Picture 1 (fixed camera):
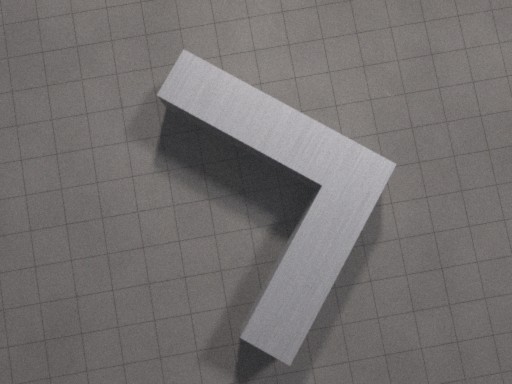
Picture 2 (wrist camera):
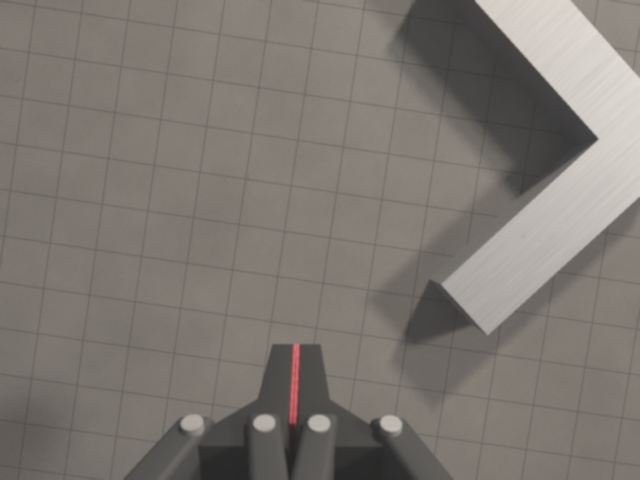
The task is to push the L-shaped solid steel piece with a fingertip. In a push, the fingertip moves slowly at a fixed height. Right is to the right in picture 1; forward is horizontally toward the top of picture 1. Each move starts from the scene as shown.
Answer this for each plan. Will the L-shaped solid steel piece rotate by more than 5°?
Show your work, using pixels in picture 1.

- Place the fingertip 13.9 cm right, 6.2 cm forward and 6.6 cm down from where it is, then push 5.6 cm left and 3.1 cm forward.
Center of mass: [286, 189]
Path: [439, 273] to [322, 209]
The line of the push goes through the center of mass.
That leaves almost no lever to turn it.
Answer: No

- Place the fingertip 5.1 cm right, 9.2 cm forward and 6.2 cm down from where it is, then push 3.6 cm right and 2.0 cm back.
Center of mass: [286, 189]
Path: [257, 211] to [333, 253]
Looking along the push, its line passes 1.7 cm right of the center of mass.
Pushing on the right turns it counterclockwise.
Answer: Yes

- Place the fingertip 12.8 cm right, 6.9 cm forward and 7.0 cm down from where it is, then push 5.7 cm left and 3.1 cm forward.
Center of mass: [286, 189]
Path: [414, 258] to [298, 194]
Looking along the push, its line passes 0.1 cm right of the center of mass.
That leaves almost no lever to turn it.
Answer: No
